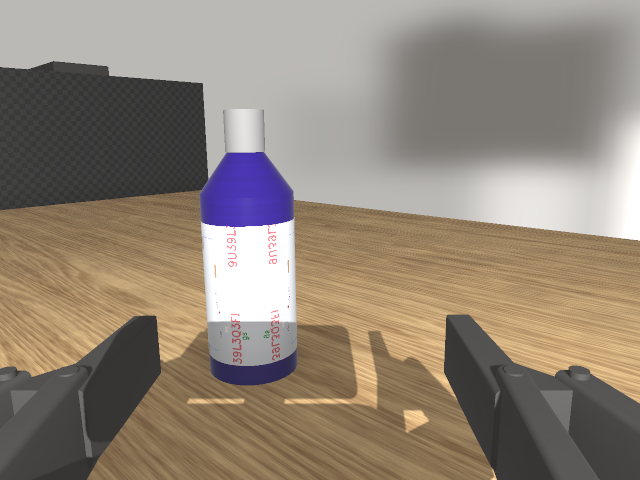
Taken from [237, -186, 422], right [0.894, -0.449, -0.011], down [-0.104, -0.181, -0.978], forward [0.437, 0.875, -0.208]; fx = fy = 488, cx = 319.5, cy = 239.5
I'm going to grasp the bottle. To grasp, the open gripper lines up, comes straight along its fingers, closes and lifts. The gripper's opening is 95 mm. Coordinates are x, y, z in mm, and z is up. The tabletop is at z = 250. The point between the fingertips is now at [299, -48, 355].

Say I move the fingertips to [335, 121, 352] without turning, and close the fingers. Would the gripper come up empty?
Yes

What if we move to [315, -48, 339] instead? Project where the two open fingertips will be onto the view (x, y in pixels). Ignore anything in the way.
[210, 377] and [479, 377]

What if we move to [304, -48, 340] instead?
[176, 381] and [454, 381]
